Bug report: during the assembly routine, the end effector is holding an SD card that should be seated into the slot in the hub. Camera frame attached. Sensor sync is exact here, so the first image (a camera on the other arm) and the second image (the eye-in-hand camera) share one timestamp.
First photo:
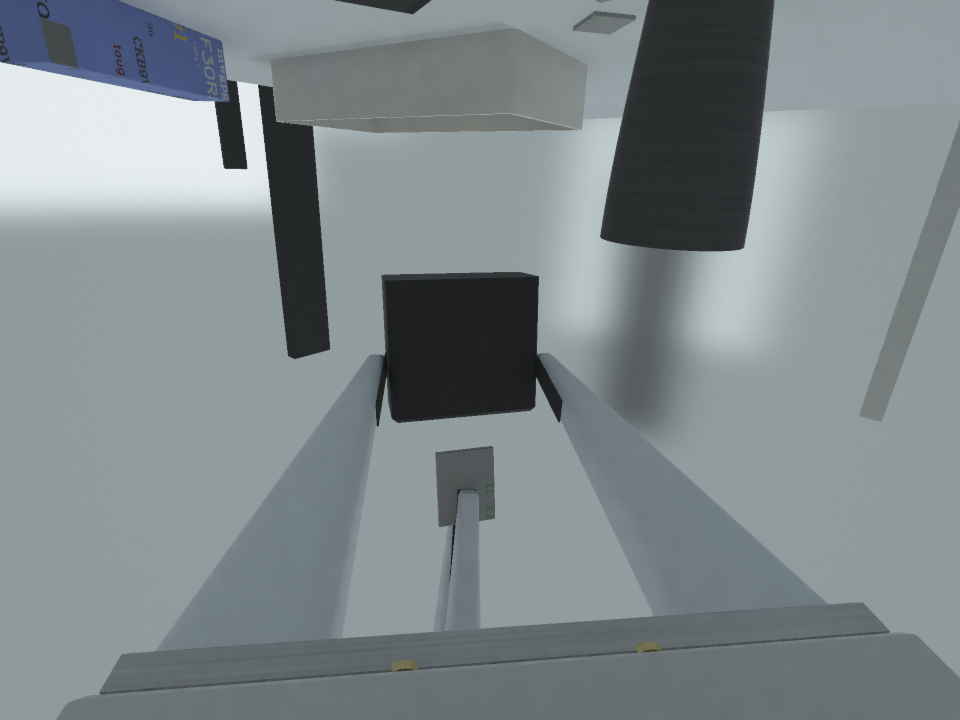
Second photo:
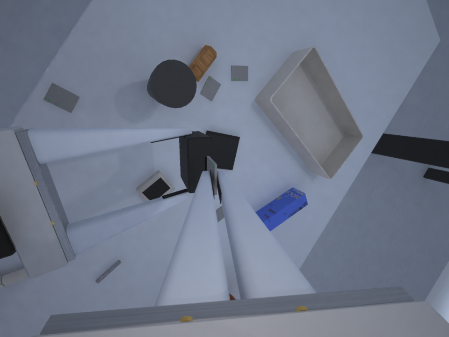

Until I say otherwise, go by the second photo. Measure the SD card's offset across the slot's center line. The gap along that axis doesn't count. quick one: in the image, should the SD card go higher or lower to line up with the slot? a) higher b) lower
b
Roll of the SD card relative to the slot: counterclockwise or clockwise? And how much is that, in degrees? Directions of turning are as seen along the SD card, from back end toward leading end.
0.0°
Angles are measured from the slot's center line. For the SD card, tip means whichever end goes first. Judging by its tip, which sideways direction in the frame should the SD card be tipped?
Left
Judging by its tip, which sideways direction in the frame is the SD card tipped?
Right
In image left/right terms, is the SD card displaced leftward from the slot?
Yes
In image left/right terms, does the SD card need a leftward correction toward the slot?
No
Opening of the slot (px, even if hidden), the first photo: [448, 403]
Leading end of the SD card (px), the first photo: [464, 449]
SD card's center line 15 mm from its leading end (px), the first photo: [465, 484]
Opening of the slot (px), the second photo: [206, 169]
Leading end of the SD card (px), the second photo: [207, 169]
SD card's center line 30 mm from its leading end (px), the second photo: [215, 179]
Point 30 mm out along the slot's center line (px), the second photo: [215, 178]
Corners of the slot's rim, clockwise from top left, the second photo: [205, 156], [207, 156], [208, 181], [205, 181]
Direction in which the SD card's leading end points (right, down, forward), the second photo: [-0.25, -0.25, 0.93]
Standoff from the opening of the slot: 0.0193 m
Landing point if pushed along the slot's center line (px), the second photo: [202, 163]
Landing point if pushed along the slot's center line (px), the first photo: [464, 405]
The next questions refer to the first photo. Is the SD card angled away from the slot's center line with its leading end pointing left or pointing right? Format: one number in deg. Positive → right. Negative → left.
-1.3
